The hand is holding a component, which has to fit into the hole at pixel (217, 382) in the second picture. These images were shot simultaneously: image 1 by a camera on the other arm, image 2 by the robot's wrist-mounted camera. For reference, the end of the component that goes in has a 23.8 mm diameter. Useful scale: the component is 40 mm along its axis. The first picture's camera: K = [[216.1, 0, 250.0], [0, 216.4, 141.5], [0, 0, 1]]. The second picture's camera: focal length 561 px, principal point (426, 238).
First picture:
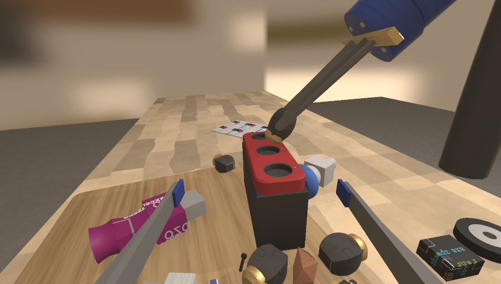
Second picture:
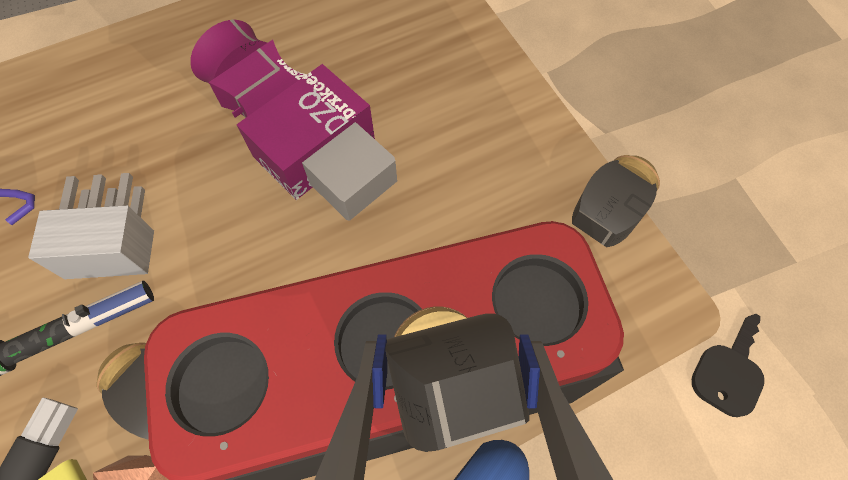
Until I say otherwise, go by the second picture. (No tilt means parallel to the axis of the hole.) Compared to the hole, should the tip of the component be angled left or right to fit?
Right.

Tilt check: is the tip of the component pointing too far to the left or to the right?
left

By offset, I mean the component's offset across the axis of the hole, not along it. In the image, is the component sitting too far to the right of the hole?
Yes

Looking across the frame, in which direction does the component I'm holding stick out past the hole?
To the right.

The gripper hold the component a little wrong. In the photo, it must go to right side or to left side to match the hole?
Left side

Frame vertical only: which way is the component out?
Toward the top

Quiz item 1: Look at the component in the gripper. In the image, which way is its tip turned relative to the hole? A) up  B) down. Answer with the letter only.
A

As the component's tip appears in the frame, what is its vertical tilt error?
Tip tilted up
